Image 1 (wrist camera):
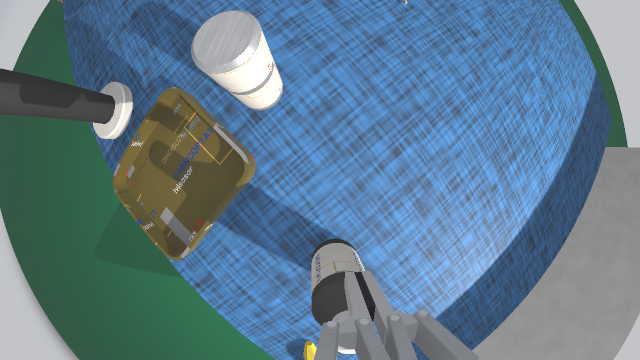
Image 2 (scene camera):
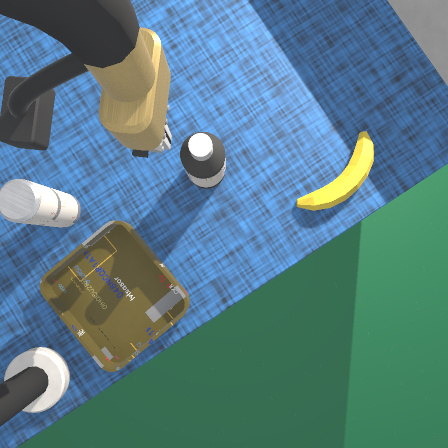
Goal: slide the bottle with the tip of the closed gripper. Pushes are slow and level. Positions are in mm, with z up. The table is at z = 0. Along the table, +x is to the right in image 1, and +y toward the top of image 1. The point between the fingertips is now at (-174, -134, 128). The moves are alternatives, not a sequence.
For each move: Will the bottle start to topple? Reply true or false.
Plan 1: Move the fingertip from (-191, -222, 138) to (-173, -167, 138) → true
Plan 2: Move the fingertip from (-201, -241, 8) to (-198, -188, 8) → false
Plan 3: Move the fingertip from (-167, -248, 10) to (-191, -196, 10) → false
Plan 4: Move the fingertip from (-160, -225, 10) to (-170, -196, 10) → false
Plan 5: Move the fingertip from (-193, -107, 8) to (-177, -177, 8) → false
